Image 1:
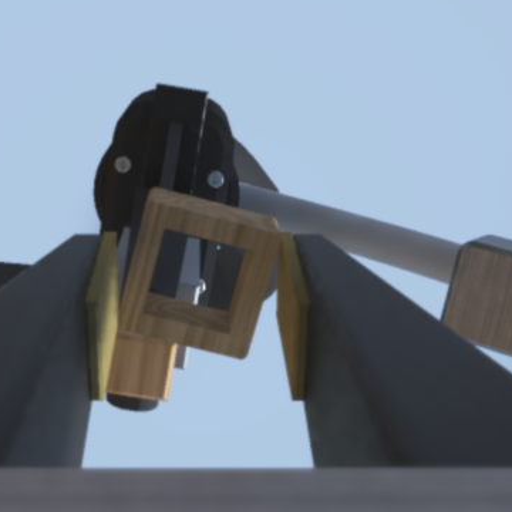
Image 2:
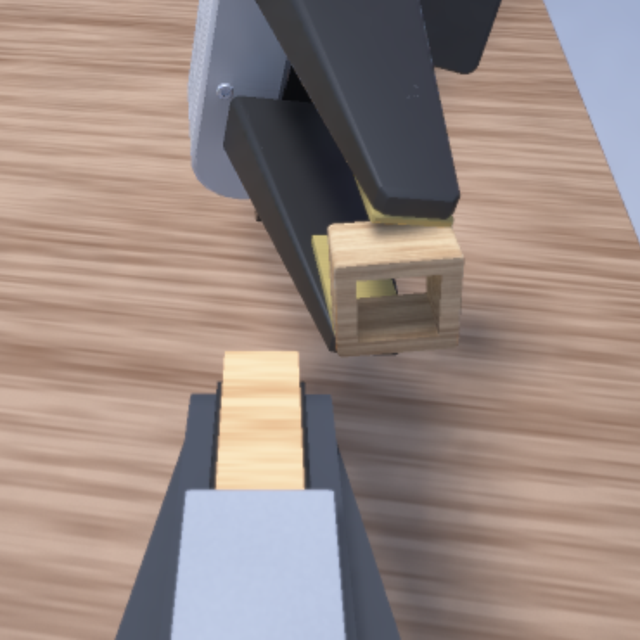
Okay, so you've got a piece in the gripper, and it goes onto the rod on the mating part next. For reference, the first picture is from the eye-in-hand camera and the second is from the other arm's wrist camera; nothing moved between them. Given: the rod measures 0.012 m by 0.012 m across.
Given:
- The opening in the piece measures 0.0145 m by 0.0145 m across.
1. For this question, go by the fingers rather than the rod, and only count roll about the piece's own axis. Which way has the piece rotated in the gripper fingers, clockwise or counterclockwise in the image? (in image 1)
Clockwise

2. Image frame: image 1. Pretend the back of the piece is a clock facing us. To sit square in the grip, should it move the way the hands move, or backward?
It should move backward, 15°.

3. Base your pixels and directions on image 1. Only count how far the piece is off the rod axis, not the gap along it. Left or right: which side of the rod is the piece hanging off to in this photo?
right

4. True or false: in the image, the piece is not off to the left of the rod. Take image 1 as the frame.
True

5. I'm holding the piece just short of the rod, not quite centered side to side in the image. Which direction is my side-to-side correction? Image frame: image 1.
Leftward.

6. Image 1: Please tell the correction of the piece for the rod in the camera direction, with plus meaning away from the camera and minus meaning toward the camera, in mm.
+23 mm

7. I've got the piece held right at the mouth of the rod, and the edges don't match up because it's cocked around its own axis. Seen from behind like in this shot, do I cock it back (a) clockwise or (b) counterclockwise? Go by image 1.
b

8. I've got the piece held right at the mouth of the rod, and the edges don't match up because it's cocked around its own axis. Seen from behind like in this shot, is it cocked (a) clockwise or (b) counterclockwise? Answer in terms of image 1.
a

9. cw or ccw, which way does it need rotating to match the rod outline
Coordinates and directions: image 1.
ccw
